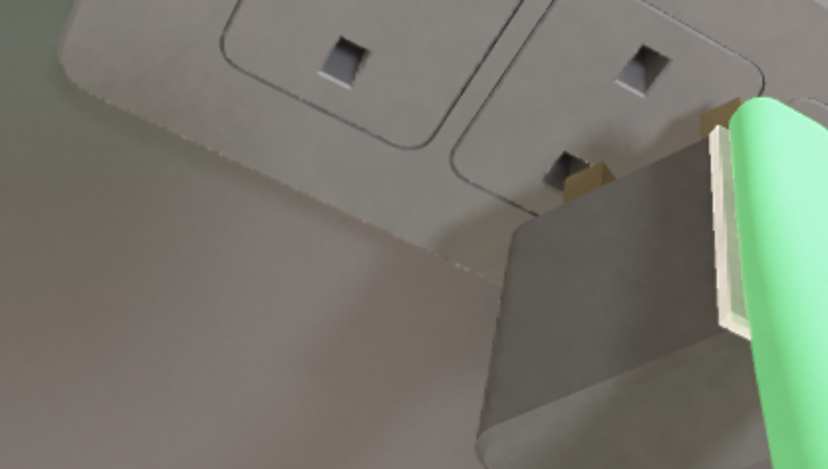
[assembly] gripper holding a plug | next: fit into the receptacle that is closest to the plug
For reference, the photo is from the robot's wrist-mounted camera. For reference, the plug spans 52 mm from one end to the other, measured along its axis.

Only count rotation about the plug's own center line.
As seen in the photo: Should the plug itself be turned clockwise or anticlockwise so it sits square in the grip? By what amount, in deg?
Anticlockwise, 27 degrees
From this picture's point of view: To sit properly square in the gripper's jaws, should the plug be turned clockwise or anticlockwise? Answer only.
Anticlockwise
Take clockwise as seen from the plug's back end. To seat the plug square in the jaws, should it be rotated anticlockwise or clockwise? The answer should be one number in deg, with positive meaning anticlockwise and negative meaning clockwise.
27
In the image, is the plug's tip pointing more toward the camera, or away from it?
Away
